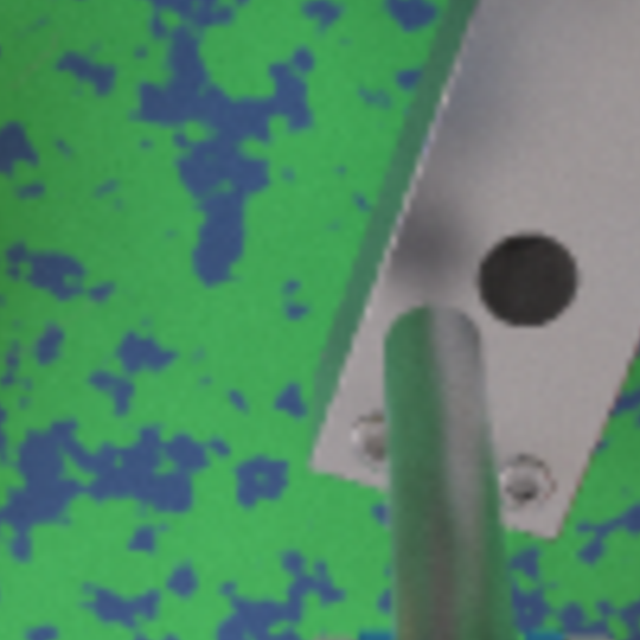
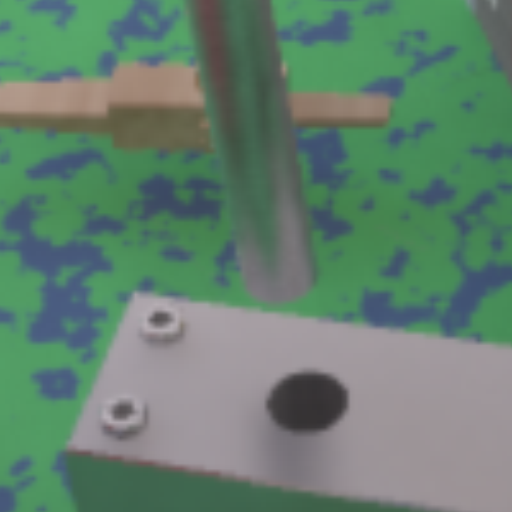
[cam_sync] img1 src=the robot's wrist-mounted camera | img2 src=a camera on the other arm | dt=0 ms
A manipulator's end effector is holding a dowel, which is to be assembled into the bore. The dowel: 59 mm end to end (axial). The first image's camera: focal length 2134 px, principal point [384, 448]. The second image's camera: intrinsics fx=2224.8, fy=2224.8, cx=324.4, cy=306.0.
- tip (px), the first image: [433, 348]
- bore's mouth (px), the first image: [527, 280]
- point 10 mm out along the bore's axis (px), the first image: [535, 324]
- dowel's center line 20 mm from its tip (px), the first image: [441, 466]
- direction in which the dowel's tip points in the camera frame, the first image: [-0.01, -0.51, 0.86]
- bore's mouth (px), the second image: [307, 401]
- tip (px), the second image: [280, 275]
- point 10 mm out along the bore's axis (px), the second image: [302, 340]
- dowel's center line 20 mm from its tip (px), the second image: [255, 144]
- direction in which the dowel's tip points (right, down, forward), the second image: [0.12, 0.68, 0.72]
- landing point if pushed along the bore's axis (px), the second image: [288, 345]
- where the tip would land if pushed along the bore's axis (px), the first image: [429, 297]

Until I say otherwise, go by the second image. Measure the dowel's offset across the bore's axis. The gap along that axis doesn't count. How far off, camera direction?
8.9 mm too far from the camera.

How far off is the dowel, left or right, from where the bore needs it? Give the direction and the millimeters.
1.6 mm left

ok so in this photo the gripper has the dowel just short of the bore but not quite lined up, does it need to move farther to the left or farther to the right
farther to the right

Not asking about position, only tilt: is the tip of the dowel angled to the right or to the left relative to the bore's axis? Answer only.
right

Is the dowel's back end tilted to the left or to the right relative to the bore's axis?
left
